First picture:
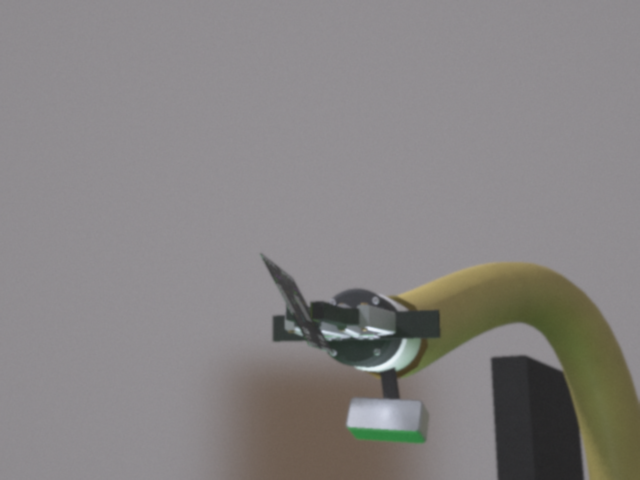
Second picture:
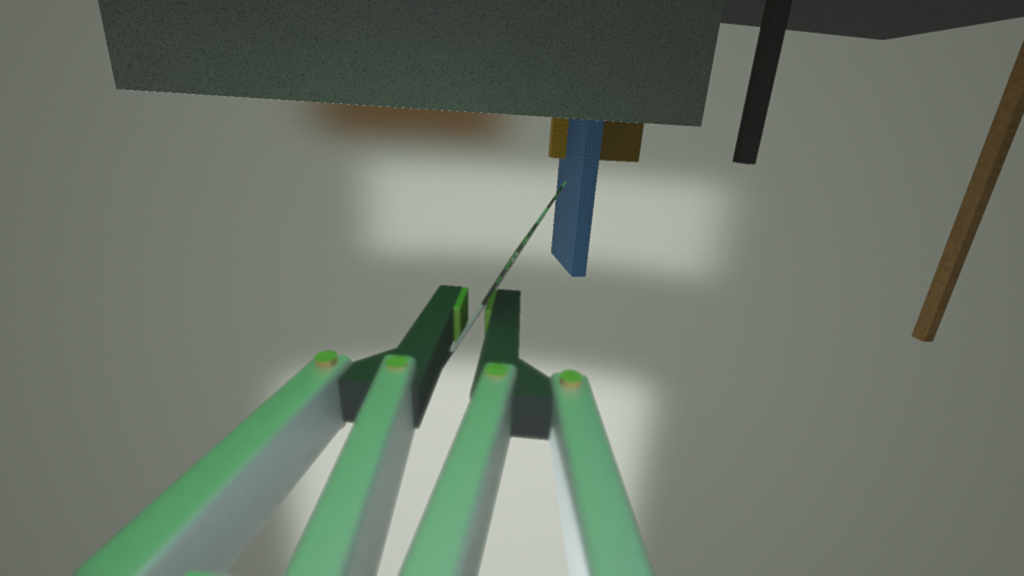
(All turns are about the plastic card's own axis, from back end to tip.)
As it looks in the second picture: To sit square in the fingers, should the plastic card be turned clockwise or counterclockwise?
counterclockwise
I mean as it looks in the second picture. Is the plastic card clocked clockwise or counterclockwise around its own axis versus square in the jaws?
clockwise
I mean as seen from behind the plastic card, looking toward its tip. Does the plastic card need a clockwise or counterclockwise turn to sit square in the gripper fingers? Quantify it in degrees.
counterclockwise, 28°
